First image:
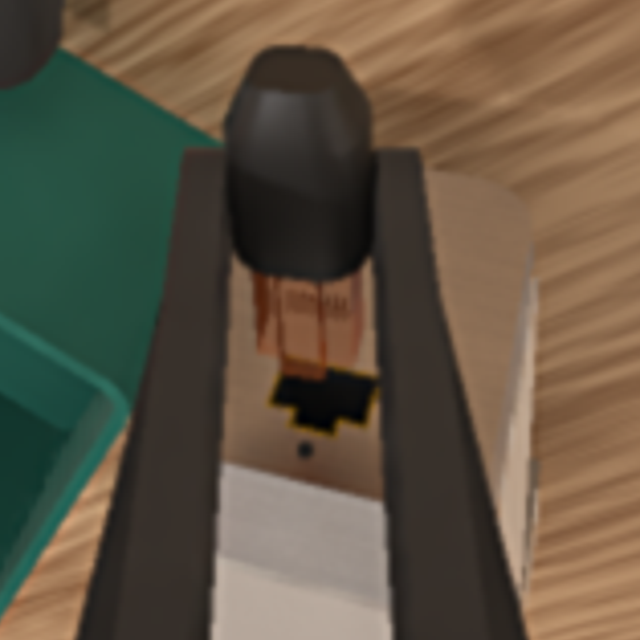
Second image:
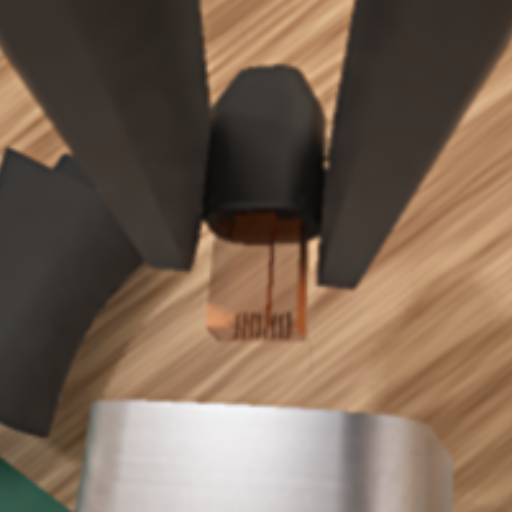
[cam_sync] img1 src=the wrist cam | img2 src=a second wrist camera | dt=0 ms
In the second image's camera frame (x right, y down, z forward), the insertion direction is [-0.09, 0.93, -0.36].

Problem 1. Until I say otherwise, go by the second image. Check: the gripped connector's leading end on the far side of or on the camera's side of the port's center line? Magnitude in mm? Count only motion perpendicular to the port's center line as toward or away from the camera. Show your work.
The second image: tip at (256, 335), port at (259, 421)
The first image: tip at (311, 340), port at (324, 390)
Let g be the gap along the axis, d the offset away from the second image's camera, and s the offset to the right in the second image
s ≈ -1.4 mm
In the second image it looks 10.5 mm out along the axis: 0.99 g - 0.12 d = 10.5
In the first image it looks 5.3 mm out along the axis: 0.65 g + 0.76 d + 0.01 s = 5.3
Solving: g = 10.4 mm, d = -1.9 mm
Answer: 1.9 mm to the camera's side
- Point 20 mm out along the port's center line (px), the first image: (321, 266)
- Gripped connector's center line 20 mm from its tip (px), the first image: (303, 203)
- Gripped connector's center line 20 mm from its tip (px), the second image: (264, 194)
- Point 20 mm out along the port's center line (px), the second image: (272, 268)
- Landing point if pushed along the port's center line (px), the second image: (248, 418)
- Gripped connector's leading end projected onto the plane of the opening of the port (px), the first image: (313, 403)
